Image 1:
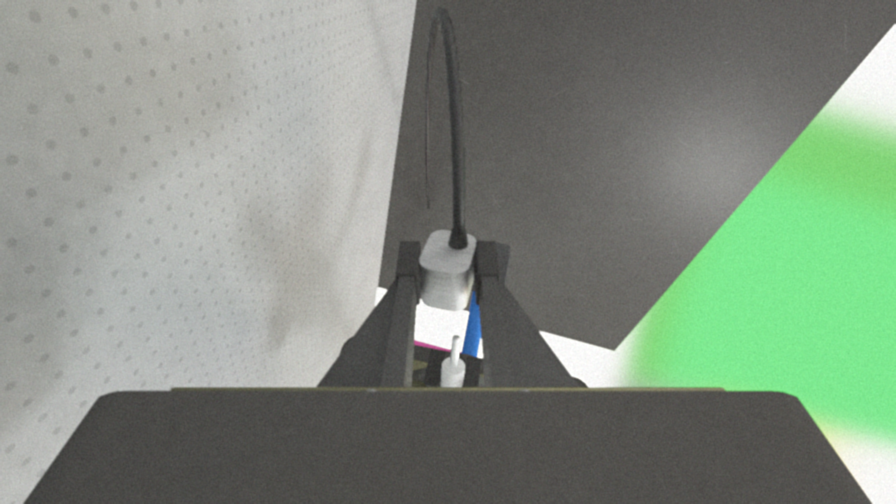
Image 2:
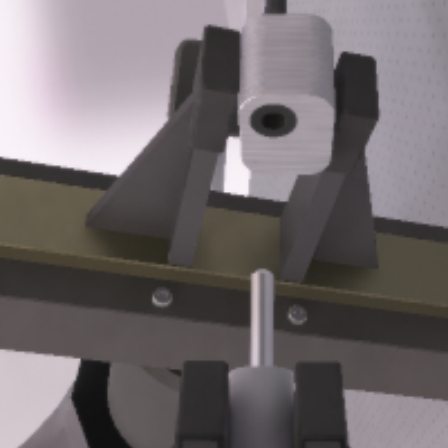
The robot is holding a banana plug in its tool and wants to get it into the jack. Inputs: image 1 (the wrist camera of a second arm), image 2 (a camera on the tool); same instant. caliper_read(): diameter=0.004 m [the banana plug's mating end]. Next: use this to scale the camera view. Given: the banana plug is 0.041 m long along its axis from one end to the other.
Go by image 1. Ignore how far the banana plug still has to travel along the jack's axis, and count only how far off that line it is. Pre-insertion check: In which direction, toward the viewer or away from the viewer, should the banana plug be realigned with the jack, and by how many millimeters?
Away from the viewer, 4.5 mm
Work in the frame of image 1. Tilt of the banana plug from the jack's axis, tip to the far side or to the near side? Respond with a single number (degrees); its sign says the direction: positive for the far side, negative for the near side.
+11
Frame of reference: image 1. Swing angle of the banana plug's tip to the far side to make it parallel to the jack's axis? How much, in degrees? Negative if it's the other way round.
-11
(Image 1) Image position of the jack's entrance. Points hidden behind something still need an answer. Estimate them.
[456, 281]
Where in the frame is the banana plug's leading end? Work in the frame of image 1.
[456, 336]
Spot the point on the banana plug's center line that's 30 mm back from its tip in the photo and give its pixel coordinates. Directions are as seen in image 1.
[451, 383]
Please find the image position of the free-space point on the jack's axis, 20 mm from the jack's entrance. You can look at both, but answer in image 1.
[455, 314]
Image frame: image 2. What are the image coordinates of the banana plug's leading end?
[262, 272]
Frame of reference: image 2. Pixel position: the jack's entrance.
[273, 120]
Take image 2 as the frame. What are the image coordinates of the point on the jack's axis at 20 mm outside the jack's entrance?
[272, 211]
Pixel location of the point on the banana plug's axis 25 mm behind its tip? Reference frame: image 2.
[261, 413]
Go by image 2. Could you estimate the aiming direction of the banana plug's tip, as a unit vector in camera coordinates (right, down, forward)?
[0.00, -0.98, 0.22]
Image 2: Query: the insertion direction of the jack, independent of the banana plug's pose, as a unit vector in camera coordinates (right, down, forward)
[0.01, -0.92, 0.40]
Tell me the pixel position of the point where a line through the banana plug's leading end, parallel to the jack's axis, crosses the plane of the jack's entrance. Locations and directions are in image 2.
[264, 136]
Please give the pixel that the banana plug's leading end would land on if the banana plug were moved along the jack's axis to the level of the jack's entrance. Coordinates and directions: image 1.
[458, 289]
